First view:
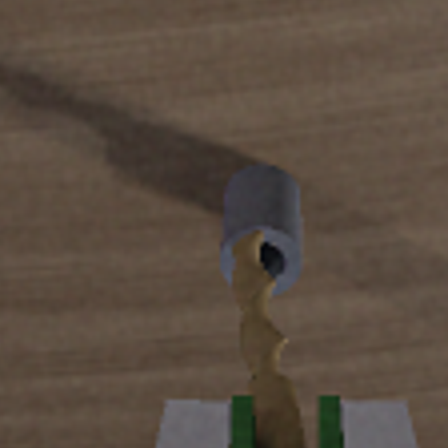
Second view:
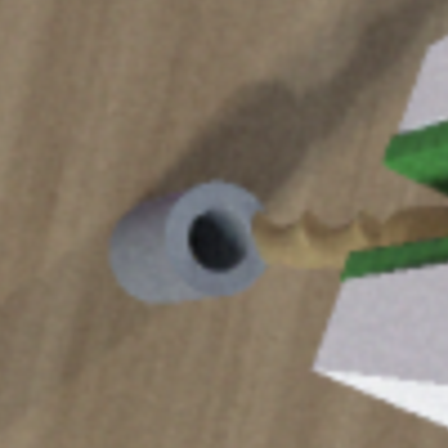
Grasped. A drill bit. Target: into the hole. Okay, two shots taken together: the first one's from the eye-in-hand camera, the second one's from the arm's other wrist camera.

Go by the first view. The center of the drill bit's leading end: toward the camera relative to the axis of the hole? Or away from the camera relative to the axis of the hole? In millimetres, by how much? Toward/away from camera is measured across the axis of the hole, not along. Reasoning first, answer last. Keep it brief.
The first view: leading end at [248, 243], hole at [261, 262]
The second view: leading end at [264, 237], hole at [219, 239]
Let g be the gap along the axis, d the offset away from the first view's camera, and s the offset to the right in the first view
s ≈ -1.8 mm
In the first view it looks -2.6 mm out along the axis: 0.49 g + 0.87 d + 0.01 s = -2.6
In the second view it looks 4.4 mm out along the axis: 0.34 g - 0.76 d - 0.56 s = 4.4
Solving: g = 1.5 mm, d = -3.8 mm
Final answer: 3.8 mm toward

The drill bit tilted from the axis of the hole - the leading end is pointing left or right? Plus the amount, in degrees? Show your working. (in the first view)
Leading end at [248, 243]
30 mm back along its center line: [266, 363]
If it were straight, that would be at [243, 362]
The difference has a component of 23.2 px right
At about 8.61 px/mm, that's 23.2 / 8.61 = 2.7 mm
Its rear end leans asin(2.7 / 30) = 5° that way, so its leading end points left
Final answer: 5 deg left

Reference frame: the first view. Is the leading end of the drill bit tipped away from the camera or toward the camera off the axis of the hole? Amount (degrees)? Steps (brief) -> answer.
Leading end at [248, 243]
30 mm back along its center line: [266, 363]
If it were straight, that would be at [243, 362]
The difference has a component of 0.2 px away from the camera
At about 6.9 px/mm, that's 0.2 / 6.9 = 0.0 mm
Its rear end leans asin(0.0 / 30) = 0° that way
Final answer: 0 deg
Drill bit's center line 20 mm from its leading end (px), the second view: [338, 239]
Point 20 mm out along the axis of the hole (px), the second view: [295, 223]
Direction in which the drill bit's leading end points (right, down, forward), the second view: [-0.30, -0.06, 0.95]
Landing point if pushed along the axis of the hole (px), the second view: [259, 238]
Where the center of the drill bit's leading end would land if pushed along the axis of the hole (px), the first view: [248, 238]
